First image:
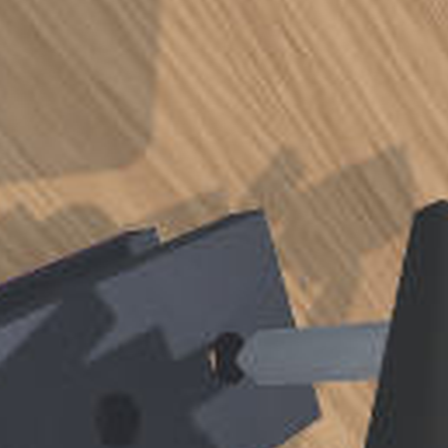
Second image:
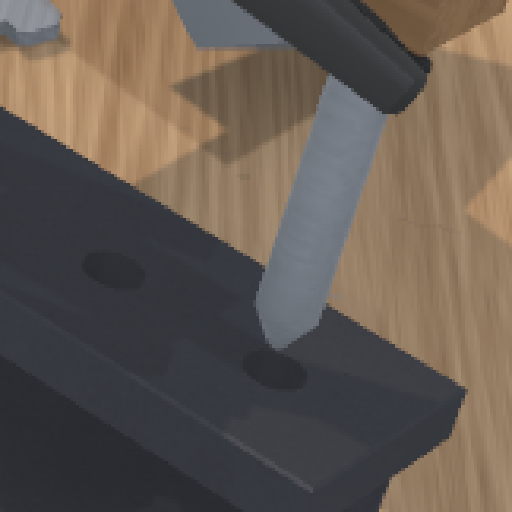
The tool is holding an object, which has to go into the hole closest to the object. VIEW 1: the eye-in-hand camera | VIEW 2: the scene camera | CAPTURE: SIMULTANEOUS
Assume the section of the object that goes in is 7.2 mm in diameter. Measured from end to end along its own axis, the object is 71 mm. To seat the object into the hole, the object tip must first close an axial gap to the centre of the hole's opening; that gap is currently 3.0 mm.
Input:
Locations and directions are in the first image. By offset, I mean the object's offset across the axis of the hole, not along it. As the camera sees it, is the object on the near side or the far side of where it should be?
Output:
the near side
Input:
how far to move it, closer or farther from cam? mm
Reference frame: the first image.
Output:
farther, 0.7 mm
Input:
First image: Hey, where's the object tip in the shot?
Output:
(241, 359)
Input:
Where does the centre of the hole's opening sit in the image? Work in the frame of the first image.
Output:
(230, 358)
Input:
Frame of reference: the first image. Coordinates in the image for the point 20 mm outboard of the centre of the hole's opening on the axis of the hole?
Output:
(338, 350)
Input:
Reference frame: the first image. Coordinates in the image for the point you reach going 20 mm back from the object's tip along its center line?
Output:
(352, 352)
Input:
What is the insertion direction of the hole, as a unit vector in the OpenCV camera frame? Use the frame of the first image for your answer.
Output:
[-0.84, 0.09, 0.54]
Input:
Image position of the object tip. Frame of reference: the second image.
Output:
(276, 344)
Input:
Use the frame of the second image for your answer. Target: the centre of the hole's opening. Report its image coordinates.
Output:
(274, 370)
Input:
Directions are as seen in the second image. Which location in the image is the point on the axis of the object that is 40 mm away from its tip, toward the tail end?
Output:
(381, 24)
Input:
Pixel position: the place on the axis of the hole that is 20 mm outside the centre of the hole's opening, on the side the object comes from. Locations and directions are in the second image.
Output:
(327, 215)
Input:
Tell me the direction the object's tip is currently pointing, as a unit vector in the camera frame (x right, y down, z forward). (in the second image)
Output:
[-0.28, 0.87, 0.41]
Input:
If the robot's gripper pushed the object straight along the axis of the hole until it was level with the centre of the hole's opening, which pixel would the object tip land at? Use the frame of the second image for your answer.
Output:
(268, 366)
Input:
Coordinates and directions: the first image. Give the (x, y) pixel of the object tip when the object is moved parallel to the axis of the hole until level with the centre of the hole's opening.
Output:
(226, 360)
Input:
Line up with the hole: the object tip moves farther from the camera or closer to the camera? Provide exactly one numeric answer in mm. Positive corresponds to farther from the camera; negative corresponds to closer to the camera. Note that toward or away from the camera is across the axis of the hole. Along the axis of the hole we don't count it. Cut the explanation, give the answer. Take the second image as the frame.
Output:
-0.3
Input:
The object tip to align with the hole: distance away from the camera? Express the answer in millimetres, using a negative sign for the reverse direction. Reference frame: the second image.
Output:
-0.3
